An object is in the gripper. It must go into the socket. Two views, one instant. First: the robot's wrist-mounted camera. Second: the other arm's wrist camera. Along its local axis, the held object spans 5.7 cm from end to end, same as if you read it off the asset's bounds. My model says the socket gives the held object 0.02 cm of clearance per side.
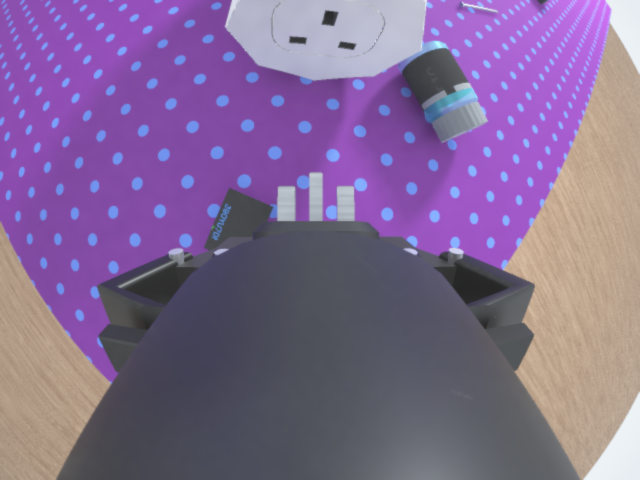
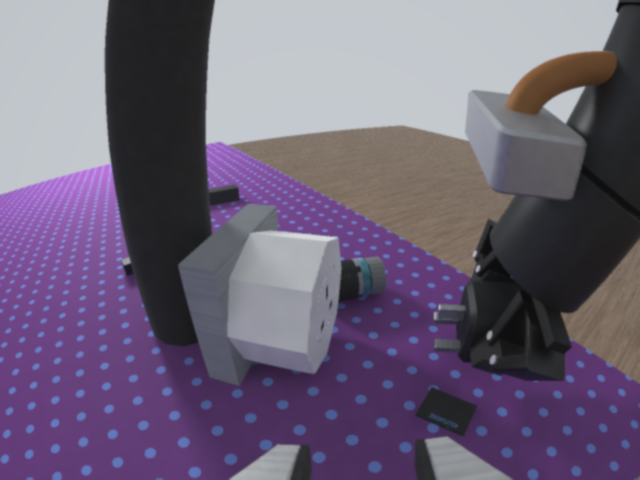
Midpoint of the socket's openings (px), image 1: (326, 29)
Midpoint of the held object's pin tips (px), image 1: (315, 180)
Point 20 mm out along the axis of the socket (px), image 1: (325, 66)
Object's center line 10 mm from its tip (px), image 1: (315, 209)
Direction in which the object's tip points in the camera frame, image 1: [0.00, -1.00, 0.03]
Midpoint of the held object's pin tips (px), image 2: (436, 320)
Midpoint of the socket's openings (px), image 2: (326, 302)
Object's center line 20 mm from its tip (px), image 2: (469, 322)
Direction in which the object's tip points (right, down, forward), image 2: [-0.97, -0.05, 0.25]
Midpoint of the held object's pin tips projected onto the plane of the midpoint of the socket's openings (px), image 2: (325, 306)
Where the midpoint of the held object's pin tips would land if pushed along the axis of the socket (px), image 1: (320, 30)

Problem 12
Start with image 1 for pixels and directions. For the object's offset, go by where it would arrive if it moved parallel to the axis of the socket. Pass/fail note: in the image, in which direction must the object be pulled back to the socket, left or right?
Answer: Right

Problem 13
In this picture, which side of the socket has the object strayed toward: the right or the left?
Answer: It has strayed toward the left.

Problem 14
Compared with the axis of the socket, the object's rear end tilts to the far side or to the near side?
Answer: Near side

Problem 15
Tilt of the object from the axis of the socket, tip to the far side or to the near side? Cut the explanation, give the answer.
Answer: Far side

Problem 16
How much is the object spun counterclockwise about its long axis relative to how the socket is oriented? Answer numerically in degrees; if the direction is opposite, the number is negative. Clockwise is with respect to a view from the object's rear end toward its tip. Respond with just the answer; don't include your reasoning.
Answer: 8.1

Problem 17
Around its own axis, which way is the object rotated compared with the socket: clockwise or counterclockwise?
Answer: Counterclockwise

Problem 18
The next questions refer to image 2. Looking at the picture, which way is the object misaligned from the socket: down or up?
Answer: Down
